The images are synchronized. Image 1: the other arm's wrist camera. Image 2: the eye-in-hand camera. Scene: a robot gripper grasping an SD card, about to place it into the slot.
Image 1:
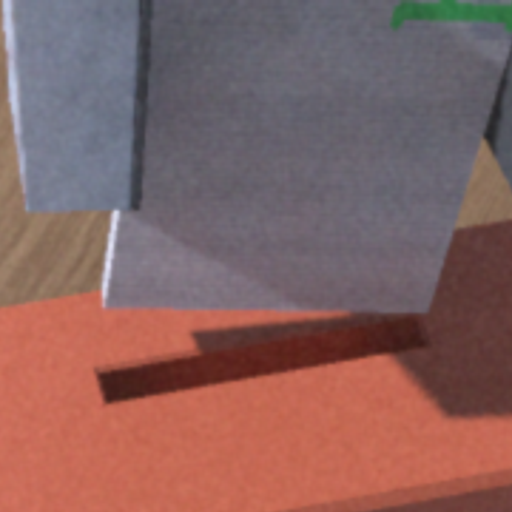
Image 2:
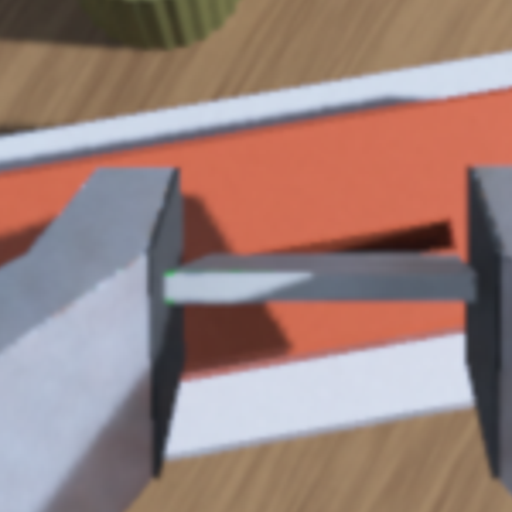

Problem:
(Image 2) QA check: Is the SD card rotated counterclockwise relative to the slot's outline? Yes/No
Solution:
No

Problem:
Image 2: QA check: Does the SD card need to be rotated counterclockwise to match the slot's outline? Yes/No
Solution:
Yes

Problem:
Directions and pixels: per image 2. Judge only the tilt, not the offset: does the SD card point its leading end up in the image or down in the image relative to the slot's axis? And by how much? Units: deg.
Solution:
up, 10°

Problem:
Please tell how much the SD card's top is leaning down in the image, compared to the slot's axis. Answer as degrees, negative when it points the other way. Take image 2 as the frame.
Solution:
+10

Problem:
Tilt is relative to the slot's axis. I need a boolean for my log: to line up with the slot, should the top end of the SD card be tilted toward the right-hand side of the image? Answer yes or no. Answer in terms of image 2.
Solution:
yes

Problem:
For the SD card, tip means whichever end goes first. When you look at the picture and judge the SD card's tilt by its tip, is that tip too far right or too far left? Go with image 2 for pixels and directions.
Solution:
The tip is too far right.

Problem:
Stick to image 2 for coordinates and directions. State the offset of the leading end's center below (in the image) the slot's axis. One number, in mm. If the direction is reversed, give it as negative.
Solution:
+1.7

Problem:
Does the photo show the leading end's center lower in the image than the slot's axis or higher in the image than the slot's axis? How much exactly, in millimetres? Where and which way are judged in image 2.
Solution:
lower, 1.7 mm
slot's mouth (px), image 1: (263, 357)
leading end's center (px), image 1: (264, 302)
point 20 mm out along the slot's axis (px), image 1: (298, 187)
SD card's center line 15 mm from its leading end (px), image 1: (301, 143)
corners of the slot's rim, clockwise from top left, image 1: (99, 369), (416, 313), (427, 344), (107, 401)
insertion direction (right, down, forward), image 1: [0.00, 0.44, 0.90]
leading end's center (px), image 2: (333, 265)
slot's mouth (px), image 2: (329, 254)
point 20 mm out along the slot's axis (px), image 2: (335, 225)
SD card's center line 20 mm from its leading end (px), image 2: (325, 278)
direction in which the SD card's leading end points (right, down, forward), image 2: [0.07, 0.11, 0.99]
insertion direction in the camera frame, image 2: [0.01, 0.28, 0.96]
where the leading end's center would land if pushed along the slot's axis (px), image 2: (332, 271)
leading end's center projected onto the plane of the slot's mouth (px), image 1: (257, 338)

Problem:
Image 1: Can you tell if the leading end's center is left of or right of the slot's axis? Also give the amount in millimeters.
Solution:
left, 0.7 mm
